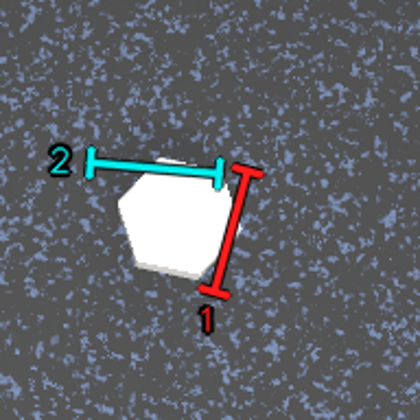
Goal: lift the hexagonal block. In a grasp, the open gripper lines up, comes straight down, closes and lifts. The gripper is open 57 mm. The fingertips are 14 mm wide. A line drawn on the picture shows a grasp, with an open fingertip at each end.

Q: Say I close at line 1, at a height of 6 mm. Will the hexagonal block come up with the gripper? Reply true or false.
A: false
